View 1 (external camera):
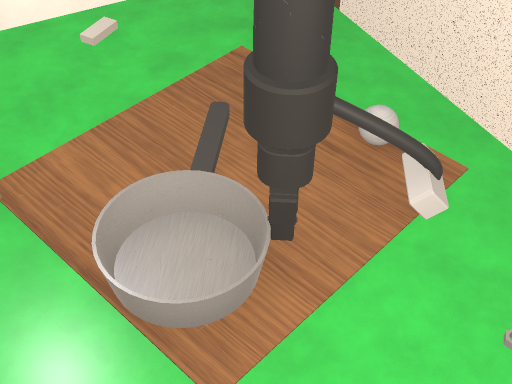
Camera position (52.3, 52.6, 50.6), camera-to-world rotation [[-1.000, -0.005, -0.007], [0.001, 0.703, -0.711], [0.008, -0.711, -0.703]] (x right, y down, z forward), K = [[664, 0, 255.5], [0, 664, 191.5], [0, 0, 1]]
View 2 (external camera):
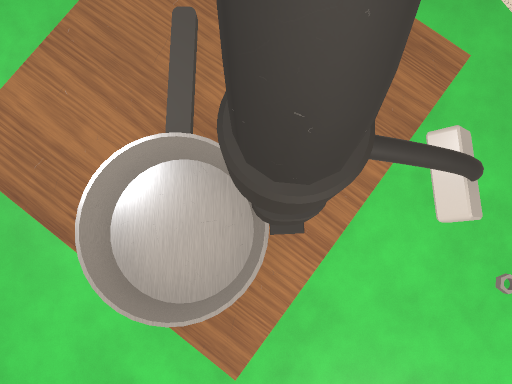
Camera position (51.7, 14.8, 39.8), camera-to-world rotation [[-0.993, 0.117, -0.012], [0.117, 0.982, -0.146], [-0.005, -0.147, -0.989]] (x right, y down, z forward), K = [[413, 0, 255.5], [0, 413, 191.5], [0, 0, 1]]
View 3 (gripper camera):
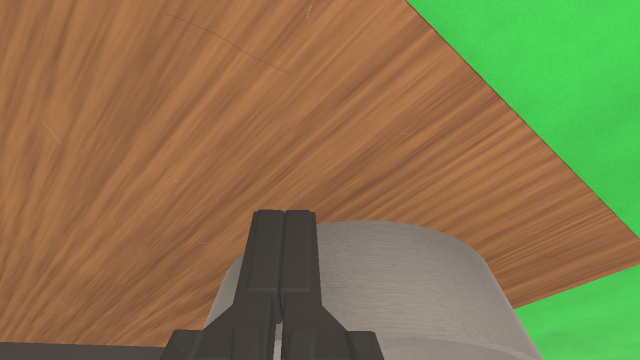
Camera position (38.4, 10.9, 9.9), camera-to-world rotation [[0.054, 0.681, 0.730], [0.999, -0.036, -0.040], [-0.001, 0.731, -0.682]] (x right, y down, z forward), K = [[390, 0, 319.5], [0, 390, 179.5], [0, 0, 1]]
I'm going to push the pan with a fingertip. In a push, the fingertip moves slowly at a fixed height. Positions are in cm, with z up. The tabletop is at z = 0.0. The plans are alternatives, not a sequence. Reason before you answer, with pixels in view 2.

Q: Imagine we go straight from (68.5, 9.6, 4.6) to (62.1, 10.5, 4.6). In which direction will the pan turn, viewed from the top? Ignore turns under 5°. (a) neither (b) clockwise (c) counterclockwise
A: Center of mass: (179, 220)
Path: (56, 216) to (131, 217)
Looking along the push, its line passes 0.1 cm right of the center of mass.
That leaves almost no lever to turn it.
Answer: a

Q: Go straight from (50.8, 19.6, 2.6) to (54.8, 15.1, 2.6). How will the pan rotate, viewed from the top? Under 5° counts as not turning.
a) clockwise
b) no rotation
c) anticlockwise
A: Center of mass: (179, 220)
Path: (275, 307) to (224, 261)
Looking along the push, its line passes 0.1 cm right of the center of mass.
That leaves almost no lever to turn it.
Answer: b
